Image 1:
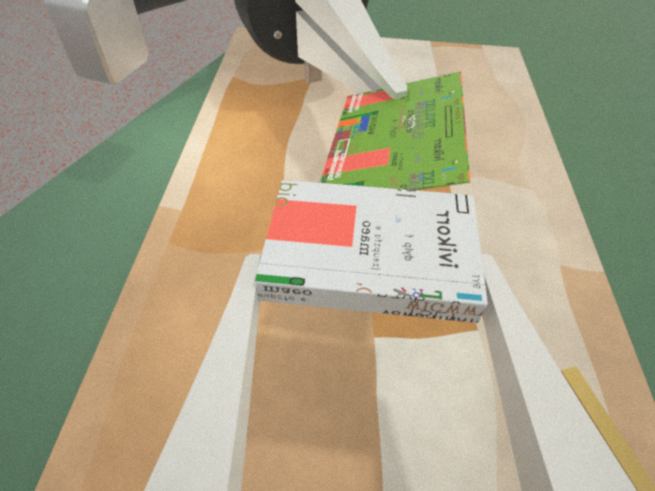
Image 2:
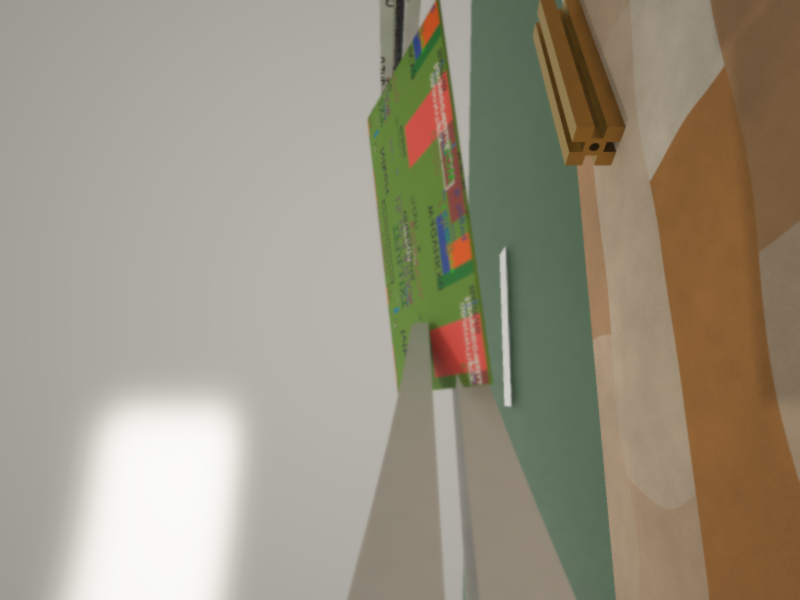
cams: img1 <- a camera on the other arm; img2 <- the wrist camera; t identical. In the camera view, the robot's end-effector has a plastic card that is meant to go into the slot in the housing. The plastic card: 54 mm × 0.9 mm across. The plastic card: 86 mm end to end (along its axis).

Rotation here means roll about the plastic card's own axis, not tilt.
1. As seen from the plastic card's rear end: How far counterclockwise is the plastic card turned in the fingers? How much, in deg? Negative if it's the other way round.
-19
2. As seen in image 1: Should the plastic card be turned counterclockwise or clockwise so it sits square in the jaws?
Clockwise
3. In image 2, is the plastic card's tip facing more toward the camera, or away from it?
Away
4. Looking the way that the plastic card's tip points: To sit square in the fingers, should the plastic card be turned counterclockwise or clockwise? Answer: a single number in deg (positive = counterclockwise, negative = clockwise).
19
